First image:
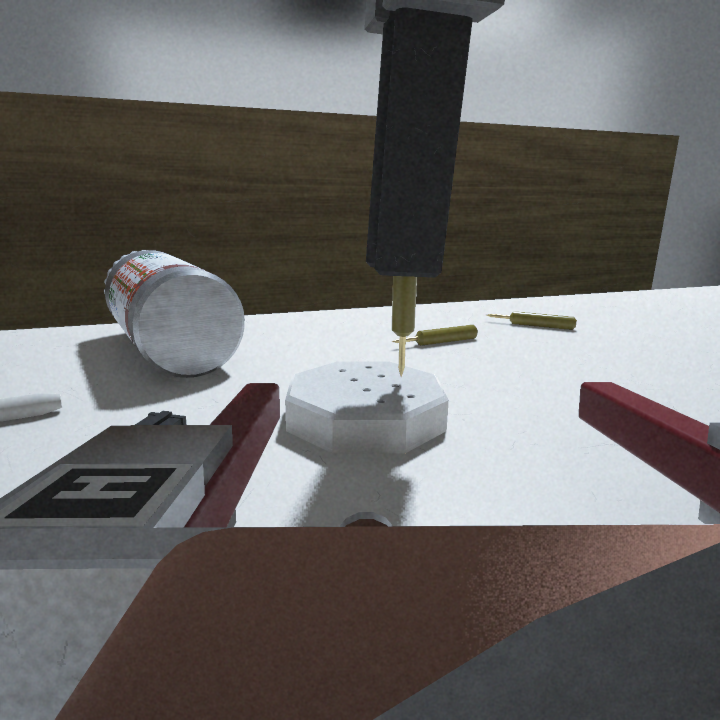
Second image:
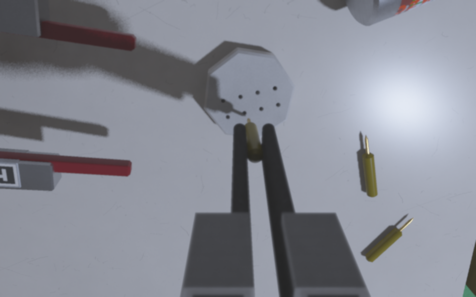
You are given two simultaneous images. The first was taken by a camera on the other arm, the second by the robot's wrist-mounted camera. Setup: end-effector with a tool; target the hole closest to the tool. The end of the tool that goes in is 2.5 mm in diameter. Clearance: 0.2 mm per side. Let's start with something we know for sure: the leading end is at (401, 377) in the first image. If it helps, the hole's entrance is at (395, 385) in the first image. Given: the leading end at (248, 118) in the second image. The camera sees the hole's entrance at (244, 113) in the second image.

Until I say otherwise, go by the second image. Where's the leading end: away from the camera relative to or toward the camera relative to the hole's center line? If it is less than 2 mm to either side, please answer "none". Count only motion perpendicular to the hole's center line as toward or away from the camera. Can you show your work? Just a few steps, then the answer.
The second image: leading end at (248, 118), hole at (244, 113)
The first image: leading end at (401, 377), hole at (395, 385)
Let g be the gap along the axis, d the offset away from the second image's camera, and s the offset to the right in the second image
s ≈ 2.1 mm
In the second image it looks 3.9 mm out along the axis: 0.34 g + 0.94 d - 0.01 s = 3.9
In the first image it looks 3.3 mm out along the axis: 0.94 g + 0.15 d + 0.32 s = 3.3
Solving: g = 2.3 mm, d = 3.4 mm
Answer: Away
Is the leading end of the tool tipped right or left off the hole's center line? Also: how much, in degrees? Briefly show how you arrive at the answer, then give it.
Leading end at (248, 118)
50 mm back along its center line: (254, 150)
If it were straight, that would be at (254, 150)
The difference has a component of 0.0 px left
At about 1.86 px/mm, that's 0.0 / 1.86 = 0.0 mm
Its rear end leans asin(0.0 / 50) = 0° that way
Answer: 0°
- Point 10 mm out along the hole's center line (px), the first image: (396, 360)
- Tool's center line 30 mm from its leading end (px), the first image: (404, 299)
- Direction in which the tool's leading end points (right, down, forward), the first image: [-0.01, 0.95, 0.30]
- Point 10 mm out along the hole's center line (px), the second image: (245, 118)
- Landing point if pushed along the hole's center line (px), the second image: (248, 117)
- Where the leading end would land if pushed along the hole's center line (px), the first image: (400, 382)
